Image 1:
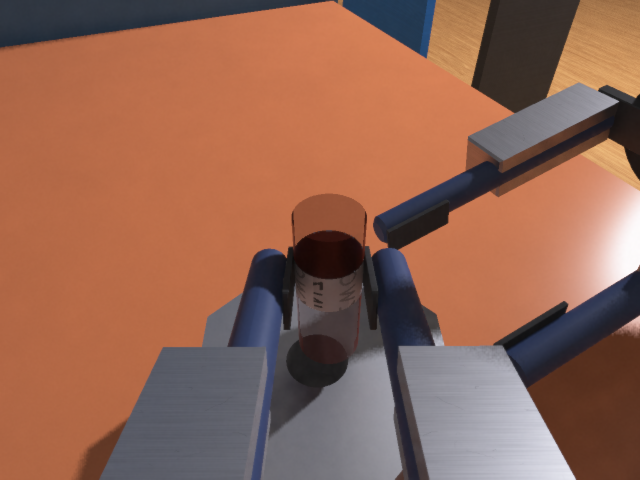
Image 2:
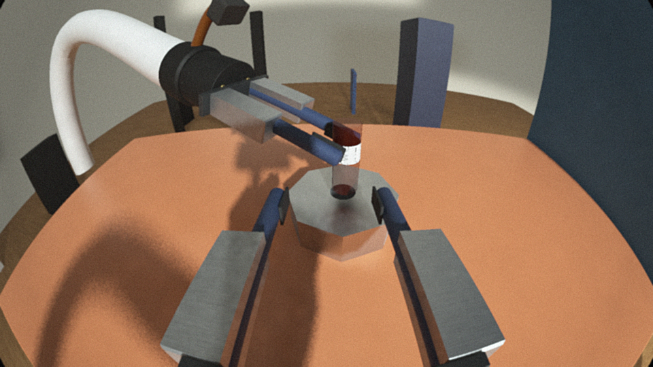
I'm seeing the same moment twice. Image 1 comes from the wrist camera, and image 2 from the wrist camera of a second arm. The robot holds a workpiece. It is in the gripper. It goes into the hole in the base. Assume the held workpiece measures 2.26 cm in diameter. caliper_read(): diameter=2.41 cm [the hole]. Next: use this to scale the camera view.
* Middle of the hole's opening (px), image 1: (317, 359)
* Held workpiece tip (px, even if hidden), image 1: (328, 340)
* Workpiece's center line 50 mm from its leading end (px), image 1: (329, 244)
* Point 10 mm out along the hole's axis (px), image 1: (317, 344)
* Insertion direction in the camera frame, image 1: [-0.01, 0.74, 0.67]
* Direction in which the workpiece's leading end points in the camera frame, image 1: [0.01, 0.74, 0.67]
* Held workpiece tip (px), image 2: (344, 188)
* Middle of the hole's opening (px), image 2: (342, 191)
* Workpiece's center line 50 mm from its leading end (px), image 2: (347, 136)
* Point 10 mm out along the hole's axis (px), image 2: (343, 182)
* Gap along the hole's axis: 8 mm
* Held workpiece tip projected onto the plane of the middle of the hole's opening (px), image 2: (344, 195)
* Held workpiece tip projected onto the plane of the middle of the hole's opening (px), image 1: (328, 352)

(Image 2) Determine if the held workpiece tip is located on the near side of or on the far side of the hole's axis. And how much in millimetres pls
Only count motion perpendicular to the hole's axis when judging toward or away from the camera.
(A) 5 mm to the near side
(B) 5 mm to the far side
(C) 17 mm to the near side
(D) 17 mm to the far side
A

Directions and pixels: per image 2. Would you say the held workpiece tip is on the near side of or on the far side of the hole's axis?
Near side

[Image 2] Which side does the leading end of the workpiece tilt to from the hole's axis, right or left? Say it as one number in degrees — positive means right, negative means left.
-1

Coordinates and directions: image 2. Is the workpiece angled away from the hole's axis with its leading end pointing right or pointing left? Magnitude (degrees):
Left, 1°

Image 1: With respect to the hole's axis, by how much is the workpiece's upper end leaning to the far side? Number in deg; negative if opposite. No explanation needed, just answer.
0
